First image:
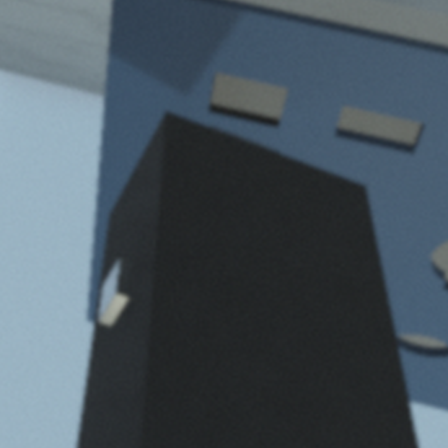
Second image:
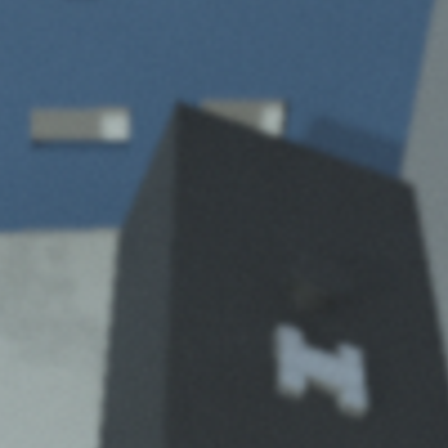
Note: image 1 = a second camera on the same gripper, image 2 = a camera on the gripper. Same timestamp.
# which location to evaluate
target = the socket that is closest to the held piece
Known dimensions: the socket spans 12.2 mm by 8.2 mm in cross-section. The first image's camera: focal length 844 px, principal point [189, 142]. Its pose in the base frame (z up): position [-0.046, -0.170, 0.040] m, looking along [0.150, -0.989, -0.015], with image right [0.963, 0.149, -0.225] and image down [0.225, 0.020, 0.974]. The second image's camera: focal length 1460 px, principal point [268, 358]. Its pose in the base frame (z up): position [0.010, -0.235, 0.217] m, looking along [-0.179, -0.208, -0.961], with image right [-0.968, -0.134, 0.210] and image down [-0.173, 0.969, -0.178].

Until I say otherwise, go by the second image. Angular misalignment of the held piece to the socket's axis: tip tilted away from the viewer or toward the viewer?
Away
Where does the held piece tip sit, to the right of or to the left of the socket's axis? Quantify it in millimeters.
0.6 mm right
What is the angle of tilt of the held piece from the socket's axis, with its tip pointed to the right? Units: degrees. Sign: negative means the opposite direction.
9
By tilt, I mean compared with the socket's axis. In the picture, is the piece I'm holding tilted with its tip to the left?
No
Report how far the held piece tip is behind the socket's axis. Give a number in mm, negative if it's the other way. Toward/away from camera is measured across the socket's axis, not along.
-1.6
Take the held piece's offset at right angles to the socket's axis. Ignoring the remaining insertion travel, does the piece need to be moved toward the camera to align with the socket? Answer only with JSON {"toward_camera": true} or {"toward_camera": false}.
{"toward_camera": false}
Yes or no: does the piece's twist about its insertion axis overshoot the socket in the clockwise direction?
Yes
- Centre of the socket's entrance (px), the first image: [247, 100]
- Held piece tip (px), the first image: [233, 154]
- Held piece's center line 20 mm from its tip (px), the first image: [236, 247]
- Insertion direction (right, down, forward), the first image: [0.20, -0.60, 0.78]
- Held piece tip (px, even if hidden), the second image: [261, 166]
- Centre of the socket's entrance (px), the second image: [242, 126]
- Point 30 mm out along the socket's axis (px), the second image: [289, 255]
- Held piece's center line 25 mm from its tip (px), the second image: [266, 281]
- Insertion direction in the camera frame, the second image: [-0.20, -0.64, 0.74]
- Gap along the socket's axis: 12.6 mm
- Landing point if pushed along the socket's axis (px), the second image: [243, 116]
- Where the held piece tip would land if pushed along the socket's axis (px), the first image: [245, 108]
